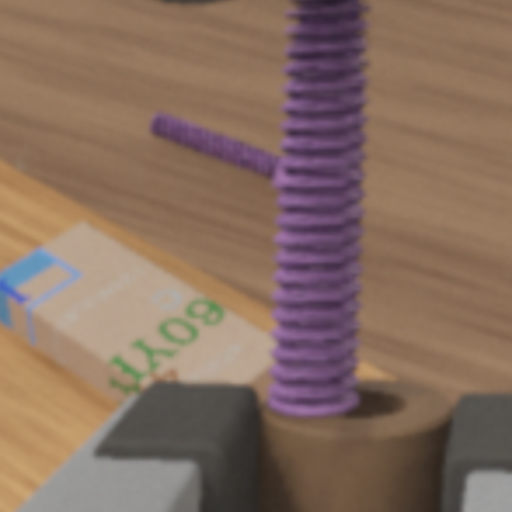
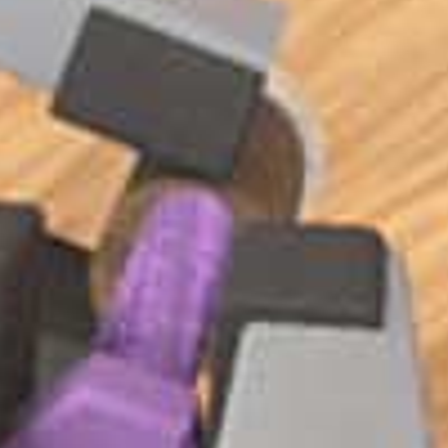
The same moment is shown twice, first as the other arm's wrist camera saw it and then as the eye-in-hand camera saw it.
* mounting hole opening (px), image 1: (358, 403)
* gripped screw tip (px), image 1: (312, 404)
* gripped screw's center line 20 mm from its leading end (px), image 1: (322, 178)
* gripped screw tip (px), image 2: (189, 231)
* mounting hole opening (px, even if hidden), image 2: (188, 278)
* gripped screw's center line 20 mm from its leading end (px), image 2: (163, 308)
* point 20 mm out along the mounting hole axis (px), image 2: (162, 360)
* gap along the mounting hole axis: 0 mm
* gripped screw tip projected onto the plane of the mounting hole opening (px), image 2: (189, 231)
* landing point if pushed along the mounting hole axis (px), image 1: (312, 406)
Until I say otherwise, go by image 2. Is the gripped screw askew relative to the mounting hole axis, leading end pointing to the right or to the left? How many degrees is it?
0°
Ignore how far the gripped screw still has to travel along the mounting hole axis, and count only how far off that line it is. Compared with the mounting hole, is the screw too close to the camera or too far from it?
Too close
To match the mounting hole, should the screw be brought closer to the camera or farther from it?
Farther
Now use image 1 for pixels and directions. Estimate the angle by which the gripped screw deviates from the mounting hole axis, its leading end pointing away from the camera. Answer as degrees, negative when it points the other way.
0
